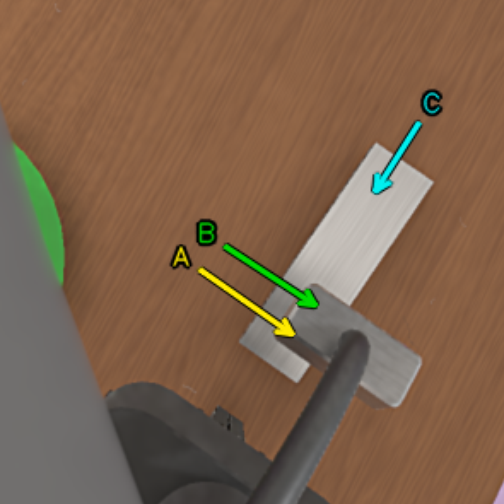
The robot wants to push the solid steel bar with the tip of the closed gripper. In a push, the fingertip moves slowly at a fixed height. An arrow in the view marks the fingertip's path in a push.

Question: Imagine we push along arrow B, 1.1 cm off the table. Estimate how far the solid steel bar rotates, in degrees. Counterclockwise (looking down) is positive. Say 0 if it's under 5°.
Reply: 25
